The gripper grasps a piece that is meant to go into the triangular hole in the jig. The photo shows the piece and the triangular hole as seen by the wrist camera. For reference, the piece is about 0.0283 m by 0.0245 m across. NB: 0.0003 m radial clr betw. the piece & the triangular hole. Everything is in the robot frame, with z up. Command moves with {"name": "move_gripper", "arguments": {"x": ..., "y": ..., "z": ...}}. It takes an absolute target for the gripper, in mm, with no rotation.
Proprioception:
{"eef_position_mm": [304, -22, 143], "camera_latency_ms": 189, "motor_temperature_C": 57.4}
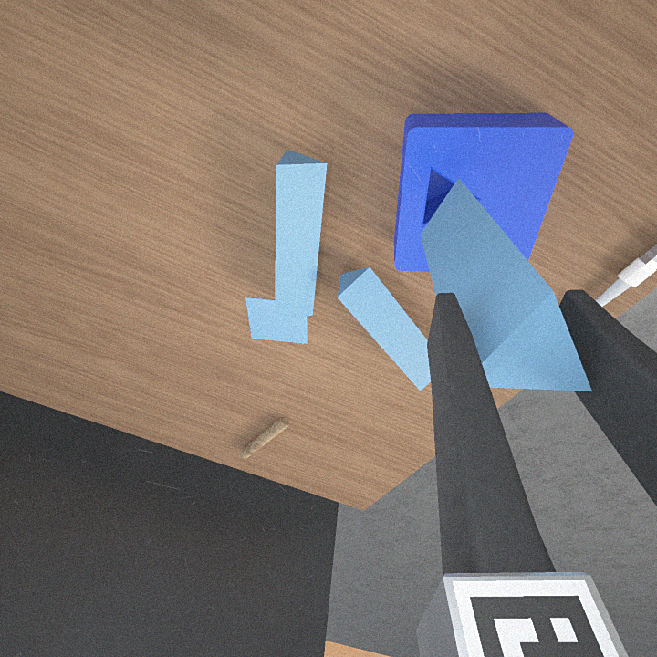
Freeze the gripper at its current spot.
{"name": "move_gripper", "arguments": {"x": 304, "y": -22, "z": 143}}
